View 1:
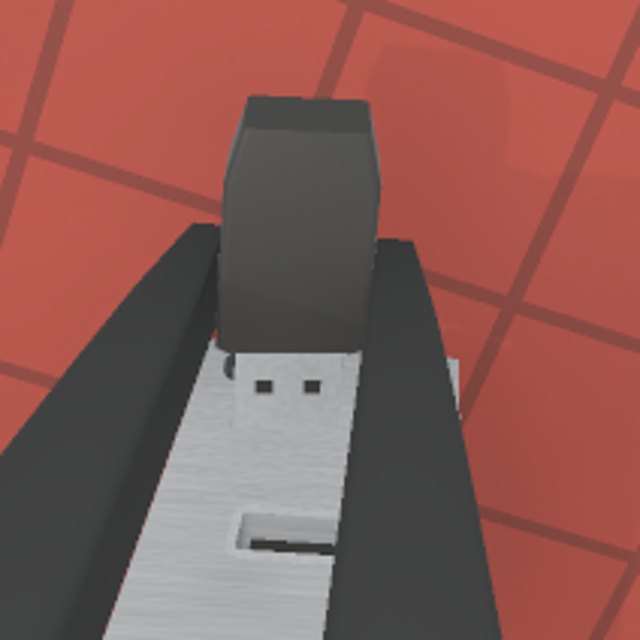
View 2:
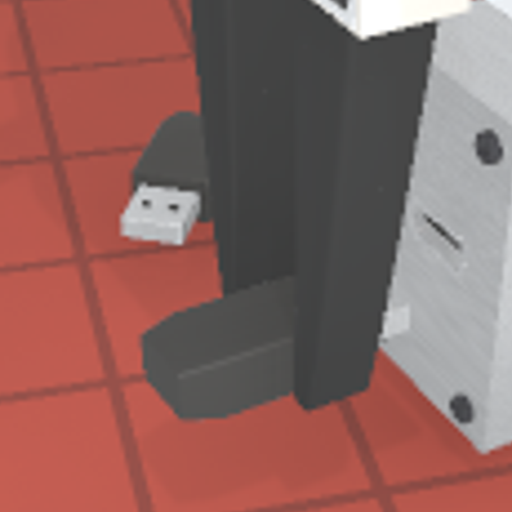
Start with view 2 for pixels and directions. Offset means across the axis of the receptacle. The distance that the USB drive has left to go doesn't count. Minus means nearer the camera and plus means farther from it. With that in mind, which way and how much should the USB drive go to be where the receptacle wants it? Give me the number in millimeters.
-2.5 mm
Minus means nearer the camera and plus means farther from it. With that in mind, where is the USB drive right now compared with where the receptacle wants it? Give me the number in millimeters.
+2.5 mm
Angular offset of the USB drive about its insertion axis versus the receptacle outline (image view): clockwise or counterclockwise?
counterclockwise
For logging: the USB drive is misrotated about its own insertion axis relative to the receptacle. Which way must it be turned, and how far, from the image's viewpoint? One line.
clockwise 7 degrees
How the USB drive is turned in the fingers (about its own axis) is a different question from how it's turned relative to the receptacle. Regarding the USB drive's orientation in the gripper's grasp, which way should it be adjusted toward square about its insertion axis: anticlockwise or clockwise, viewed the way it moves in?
Clockwise
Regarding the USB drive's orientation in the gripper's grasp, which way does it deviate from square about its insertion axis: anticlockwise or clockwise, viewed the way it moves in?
Anticlockwise
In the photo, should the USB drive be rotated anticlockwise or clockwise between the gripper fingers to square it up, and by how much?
It should be rotated 7° clockwise between the fingers.
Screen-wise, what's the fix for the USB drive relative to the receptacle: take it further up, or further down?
Take it further up on the screen.
